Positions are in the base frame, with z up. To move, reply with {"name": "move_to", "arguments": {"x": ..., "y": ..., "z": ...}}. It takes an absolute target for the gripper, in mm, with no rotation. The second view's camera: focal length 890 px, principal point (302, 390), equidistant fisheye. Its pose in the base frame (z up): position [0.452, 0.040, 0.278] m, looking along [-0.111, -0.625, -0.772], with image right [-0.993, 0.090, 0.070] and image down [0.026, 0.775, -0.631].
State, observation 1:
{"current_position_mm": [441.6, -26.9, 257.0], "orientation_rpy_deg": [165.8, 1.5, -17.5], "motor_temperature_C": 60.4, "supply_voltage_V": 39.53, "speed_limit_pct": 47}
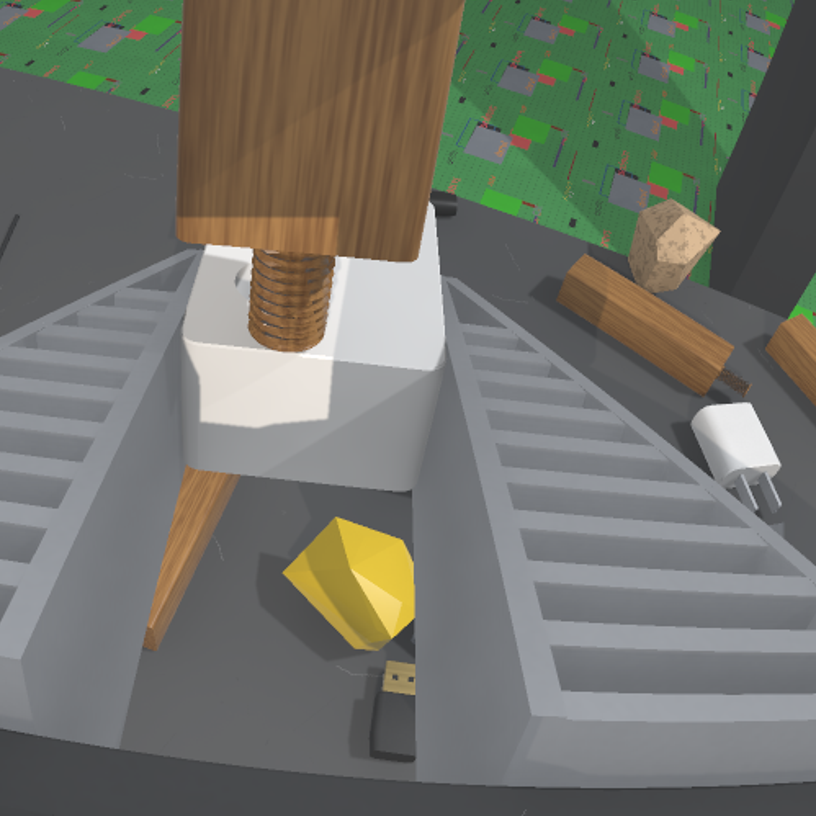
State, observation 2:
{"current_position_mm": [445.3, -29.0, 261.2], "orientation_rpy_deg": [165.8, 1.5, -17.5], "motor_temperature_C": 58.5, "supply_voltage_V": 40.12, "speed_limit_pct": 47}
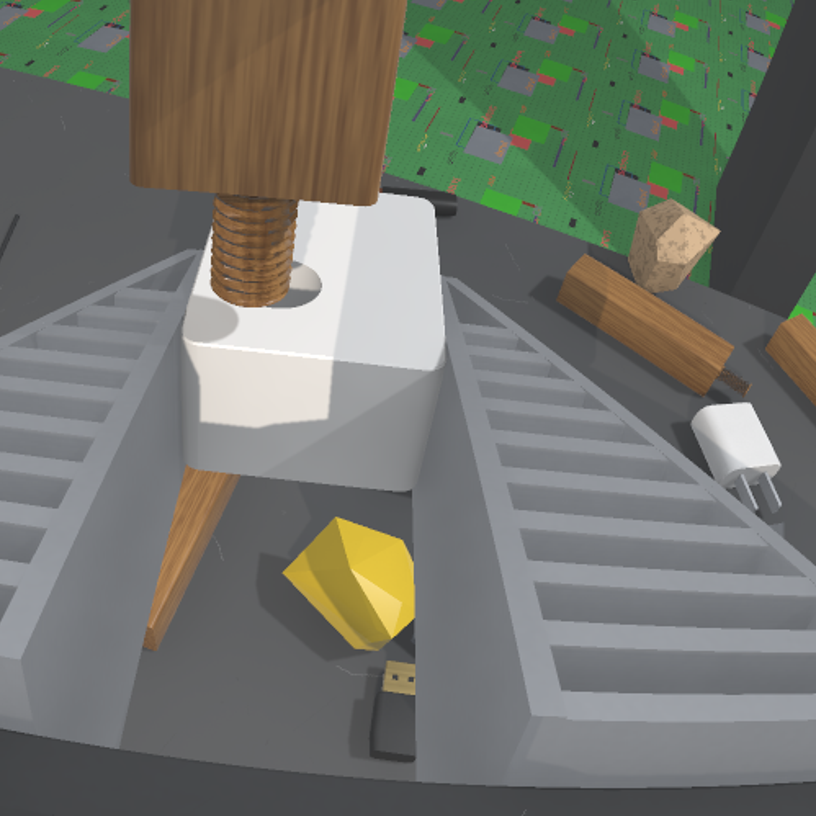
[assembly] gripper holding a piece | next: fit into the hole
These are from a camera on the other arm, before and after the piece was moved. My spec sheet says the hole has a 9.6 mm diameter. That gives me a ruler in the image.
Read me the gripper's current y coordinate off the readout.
-29.0

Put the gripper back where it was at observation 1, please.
{"name": "move_to", "arguments": {"x": 441.6, "y": -26.9, "z": 257.0}}
